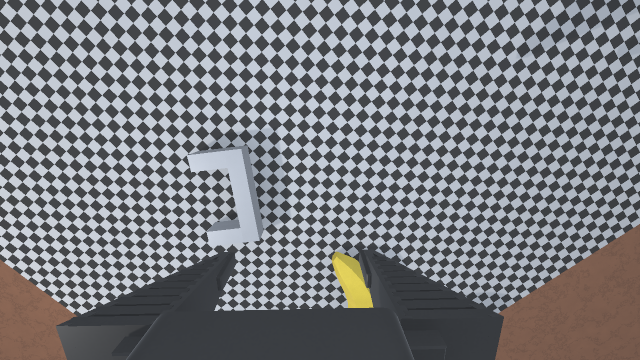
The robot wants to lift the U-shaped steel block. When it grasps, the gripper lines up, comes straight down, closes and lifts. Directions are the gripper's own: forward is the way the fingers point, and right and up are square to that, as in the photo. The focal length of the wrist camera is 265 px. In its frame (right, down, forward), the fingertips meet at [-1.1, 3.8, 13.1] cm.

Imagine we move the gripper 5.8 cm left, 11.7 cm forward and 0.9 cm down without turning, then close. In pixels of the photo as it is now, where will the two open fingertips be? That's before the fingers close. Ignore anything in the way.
[210, 198] and [276, 197]

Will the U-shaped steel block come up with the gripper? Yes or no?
Yes
